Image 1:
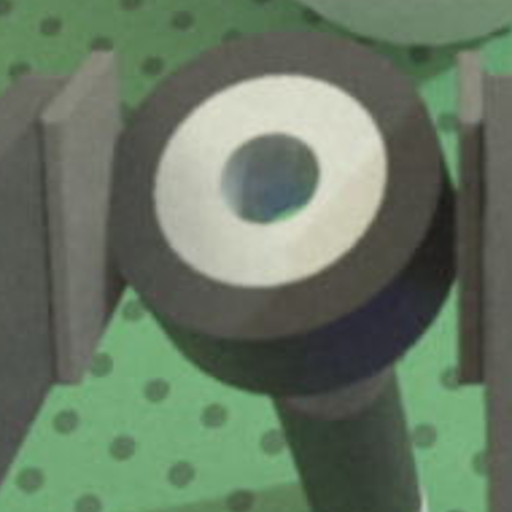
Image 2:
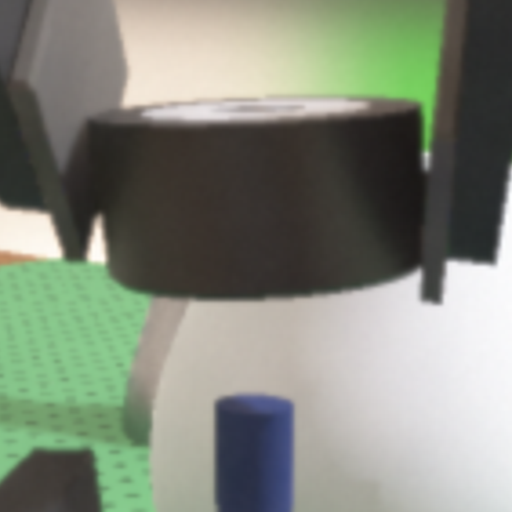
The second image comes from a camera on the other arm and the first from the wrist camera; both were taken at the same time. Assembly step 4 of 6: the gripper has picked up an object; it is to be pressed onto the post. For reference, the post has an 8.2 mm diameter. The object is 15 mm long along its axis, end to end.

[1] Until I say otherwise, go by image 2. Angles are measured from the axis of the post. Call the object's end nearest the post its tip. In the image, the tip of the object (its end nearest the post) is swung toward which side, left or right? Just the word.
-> right
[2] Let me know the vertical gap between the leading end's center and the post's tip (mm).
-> 14.5 mm
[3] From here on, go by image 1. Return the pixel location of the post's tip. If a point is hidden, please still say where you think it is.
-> (301, 267)
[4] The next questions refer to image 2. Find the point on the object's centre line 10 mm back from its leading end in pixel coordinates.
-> (261, 161)
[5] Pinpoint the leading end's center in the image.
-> (271, 270)
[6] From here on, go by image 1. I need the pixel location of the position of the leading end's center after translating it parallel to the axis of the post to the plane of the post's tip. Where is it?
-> (322, 313)
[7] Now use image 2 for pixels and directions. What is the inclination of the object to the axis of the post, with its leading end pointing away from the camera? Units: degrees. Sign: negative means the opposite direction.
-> 1
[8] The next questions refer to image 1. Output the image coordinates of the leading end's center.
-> (305, 248)
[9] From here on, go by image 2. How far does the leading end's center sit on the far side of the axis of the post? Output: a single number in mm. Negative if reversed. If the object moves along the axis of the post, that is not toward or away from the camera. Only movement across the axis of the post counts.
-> -5.5
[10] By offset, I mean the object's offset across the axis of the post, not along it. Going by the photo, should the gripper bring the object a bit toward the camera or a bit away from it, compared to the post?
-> A bit away from the camera, 5.5 mm.
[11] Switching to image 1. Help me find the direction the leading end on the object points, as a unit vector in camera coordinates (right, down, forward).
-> [0.14, 0.49, 0.86]
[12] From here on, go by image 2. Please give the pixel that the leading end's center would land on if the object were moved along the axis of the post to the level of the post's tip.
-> (271, 417)
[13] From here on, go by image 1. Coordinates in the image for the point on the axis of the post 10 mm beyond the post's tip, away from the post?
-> (288, 221)
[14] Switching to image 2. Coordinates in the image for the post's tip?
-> (254, 403)
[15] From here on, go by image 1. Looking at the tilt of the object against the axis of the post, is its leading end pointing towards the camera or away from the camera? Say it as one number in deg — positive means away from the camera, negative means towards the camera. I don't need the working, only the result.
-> 0
